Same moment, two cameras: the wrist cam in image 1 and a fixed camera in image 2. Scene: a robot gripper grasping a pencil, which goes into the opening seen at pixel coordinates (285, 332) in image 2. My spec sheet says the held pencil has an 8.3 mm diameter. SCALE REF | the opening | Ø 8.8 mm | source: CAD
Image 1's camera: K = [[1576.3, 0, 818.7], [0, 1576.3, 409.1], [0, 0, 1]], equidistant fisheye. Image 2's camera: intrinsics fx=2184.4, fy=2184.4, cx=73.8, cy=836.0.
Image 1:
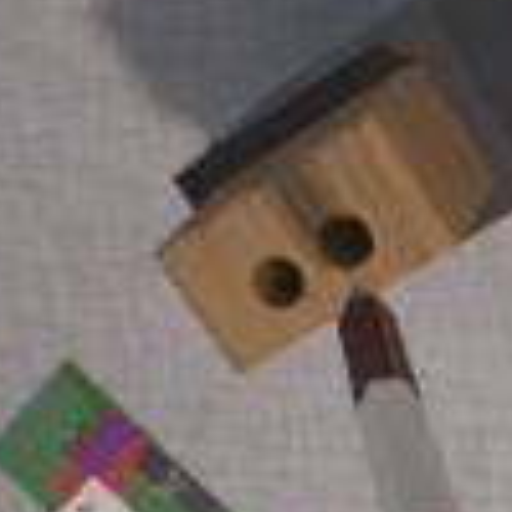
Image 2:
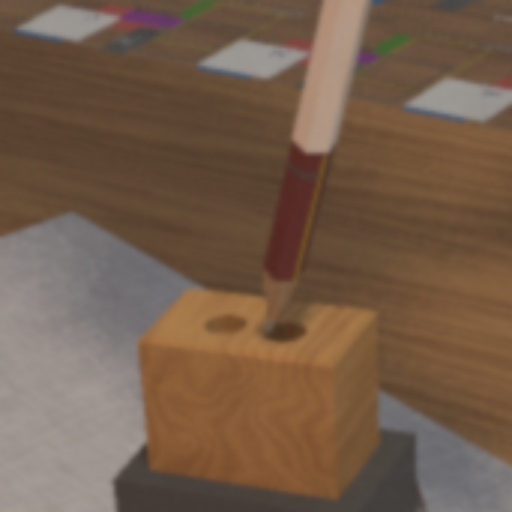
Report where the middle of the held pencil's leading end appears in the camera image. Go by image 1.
[355, 281]
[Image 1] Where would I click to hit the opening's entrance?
[346, 241]
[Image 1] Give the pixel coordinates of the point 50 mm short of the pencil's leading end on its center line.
[392, 416]
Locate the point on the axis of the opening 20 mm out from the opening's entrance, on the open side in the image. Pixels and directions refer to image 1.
[308, 291]
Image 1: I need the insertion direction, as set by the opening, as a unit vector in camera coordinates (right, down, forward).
[-0.01, -0.44, 0.90]
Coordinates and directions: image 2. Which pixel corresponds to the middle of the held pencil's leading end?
[268, 331]
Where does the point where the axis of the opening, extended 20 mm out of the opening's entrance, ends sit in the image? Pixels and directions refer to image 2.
[280, 240]
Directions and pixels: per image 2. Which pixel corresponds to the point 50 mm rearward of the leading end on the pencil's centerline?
[317, 127]
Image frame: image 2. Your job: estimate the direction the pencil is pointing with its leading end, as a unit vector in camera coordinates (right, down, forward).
[-0.11, 0.56, 0.82]
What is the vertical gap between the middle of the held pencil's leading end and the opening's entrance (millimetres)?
2.7 mm
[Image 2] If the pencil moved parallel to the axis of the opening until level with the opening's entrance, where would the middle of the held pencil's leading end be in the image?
[269, 344]
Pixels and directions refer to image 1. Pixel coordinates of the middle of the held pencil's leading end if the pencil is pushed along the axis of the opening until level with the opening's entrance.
[360, 275]
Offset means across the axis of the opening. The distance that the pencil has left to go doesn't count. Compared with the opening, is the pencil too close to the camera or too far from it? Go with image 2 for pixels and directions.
Too close
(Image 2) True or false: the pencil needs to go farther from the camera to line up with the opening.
True
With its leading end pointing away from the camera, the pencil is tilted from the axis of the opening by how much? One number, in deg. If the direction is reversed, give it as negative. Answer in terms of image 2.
+16
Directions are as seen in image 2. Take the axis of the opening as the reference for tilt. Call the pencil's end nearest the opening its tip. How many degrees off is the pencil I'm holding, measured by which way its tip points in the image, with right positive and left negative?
-13°
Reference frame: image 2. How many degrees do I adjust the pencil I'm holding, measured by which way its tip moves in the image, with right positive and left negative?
13°
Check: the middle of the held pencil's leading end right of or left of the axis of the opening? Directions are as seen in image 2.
Left
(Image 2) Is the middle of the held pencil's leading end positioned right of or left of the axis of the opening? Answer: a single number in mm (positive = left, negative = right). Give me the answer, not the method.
+3.4
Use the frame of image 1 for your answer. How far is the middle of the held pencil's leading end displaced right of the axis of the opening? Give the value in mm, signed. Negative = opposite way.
+1.7
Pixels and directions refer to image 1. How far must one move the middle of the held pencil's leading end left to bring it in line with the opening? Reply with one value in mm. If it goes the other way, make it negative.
+1.7
